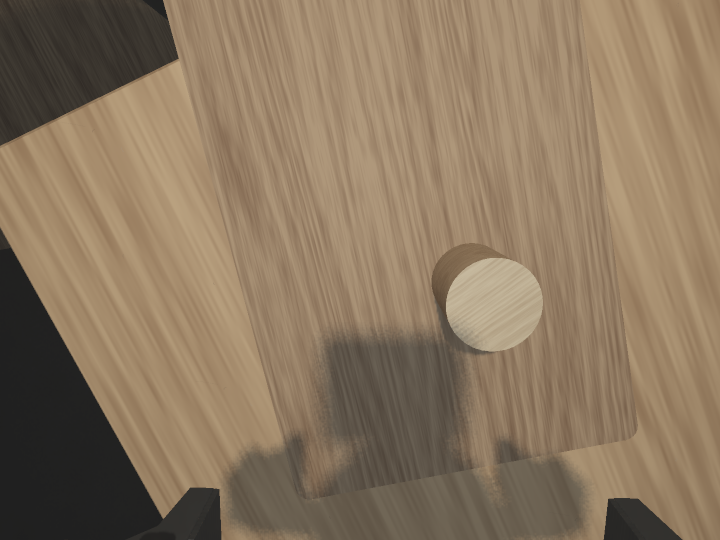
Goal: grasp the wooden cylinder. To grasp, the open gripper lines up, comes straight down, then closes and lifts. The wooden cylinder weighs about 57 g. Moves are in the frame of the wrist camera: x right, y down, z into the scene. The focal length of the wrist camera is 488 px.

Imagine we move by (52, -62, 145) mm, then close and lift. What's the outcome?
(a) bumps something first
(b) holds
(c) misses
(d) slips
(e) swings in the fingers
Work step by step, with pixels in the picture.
Open fingertips: (399, 262) and (565, 265)
Their height above the table: 33 mm
Way in: clear.
The fingers overlap it by 25 mm from their tips.
Width at the pads: 43 mm
Once gripped, the pads press on it about 15° from head-on.
Weight: about 57 g
Center of mass: (480, 292), 16 mm horizontally from the middle of where it's gripped
The pads can hold that.
Answer: b

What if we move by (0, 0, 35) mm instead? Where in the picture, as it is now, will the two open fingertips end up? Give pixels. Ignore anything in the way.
(254, 464) and (544, 471)

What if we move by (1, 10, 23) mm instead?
(248, 517) and (563, 525)

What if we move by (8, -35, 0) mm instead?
(257, 369) and (640, 377)

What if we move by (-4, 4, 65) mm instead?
(261, 440) and (500, 445)

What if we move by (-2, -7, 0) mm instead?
(211, 493) and (593, 502)
